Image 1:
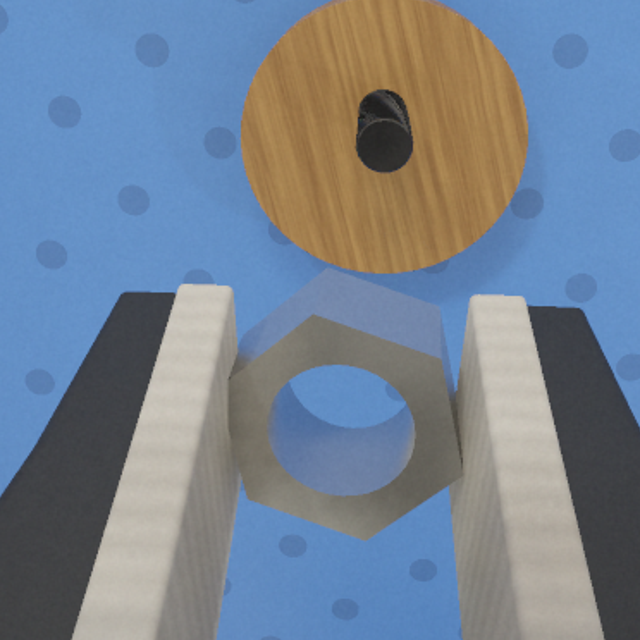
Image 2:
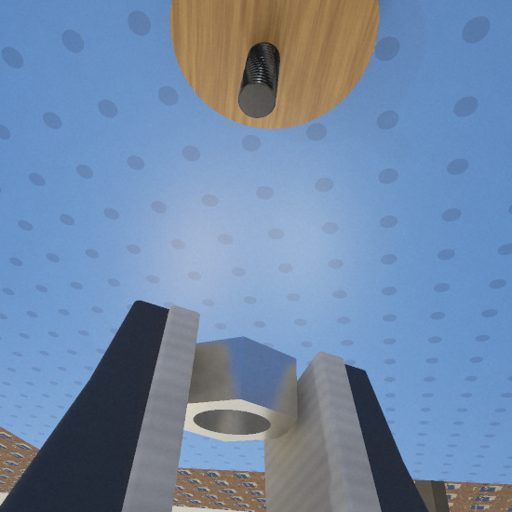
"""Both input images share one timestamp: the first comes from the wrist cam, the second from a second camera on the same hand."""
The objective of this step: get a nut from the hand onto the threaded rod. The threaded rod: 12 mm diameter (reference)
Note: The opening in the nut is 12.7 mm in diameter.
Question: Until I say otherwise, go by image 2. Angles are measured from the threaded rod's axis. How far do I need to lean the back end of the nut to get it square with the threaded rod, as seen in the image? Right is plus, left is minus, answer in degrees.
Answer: -3°
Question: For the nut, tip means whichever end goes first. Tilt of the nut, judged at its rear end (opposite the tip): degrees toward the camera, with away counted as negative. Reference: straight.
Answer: -3°
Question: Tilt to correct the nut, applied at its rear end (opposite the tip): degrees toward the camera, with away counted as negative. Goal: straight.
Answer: 3°
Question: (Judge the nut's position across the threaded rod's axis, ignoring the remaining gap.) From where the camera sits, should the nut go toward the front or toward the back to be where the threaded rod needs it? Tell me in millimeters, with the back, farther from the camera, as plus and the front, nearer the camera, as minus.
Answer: -2.7 mm
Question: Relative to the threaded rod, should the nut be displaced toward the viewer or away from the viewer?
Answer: Toward the viewer
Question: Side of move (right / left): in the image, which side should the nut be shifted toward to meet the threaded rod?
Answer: Left
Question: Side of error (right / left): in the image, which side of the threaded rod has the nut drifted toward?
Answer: Right
